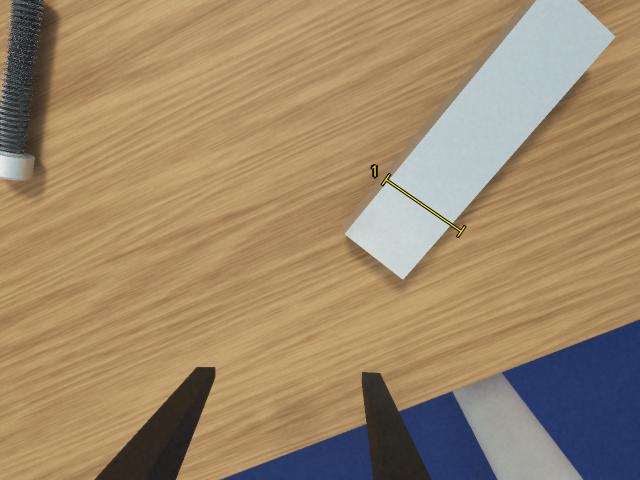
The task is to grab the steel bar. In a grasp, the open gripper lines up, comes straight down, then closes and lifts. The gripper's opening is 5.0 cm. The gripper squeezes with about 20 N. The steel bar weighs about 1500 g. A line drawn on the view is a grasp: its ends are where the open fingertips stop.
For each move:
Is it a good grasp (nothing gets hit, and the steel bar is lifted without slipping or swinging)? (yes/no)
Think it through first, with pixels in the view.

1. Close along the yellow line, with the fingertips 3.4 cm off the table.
Open fingertips: (385, 179) and (461, 231)
Way in: clear.
Between the pads: nothing. They close 0.5 cm short of it.
Answer: no
